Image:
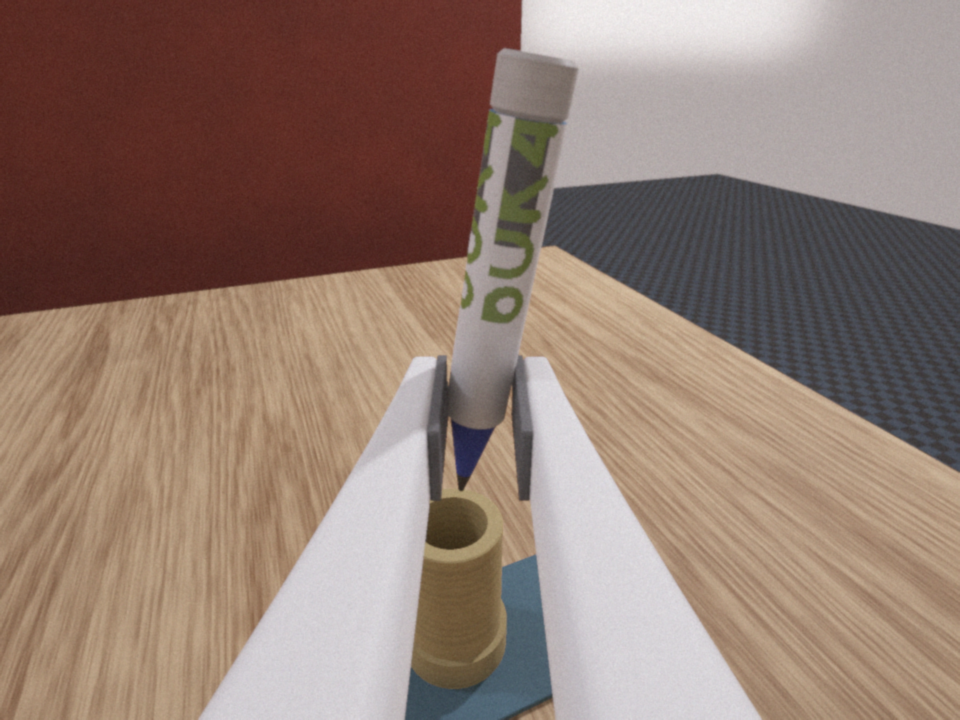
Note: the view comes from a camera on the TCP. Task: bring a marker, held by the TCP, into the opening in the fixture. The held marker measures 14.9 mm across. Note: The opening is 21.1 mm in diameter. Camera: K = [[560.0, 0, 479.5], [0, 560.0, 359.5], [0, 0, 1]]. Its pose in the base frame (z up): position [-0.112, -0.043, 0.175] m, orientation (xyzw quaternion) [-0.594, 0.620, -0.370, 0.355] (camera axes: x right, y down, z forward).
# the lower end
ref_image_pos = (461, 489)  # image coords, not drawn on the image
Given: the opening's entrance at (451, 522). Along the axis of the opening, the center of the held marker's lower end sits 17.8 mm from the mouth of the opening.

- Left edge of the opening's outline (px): (415, 523)
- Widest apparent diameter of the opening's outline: 72 px
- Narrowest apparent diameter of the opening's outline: 52 px
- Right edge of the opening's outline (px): (487, 520)
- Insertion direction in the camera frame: [0.00, 0.88, 0.47]
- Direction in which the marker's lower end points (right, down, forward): [-0.15, 0.87, 0.47]
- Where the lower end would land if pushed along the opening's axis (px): (462, 538)

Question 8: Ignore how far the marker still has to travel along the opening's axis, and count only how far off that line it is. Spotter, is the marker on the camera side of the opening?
Yes

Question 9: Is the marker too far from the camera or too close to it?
Too close to the camera, by 6.4 mm.

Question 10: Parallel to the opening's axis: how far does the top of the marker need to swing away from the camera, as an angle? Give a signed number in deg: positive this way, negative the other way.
1

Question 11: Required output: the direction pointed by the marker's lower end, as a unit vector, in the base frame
[0.01, 0.15, -0.99]

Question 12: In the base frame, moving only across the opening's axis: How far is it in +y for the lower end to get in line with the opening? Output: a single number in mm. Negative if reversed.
2.9

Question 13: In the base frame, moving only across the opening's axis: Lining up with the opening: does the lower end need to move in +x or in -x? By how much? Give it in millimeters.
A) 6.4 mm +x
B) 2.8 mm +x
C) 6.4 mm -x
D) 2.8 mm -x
A

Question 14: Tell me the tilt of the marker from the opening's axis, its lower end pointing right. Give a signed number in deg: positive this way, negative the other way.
-9

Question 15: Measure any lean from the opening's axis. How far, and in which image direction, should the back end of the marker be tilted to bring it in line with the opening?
9° to the left

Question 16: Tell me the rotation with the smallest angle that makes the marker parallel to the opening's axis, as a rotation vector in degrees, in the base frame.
[-9, 1, 0]
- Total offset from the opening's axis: 7.0 mm
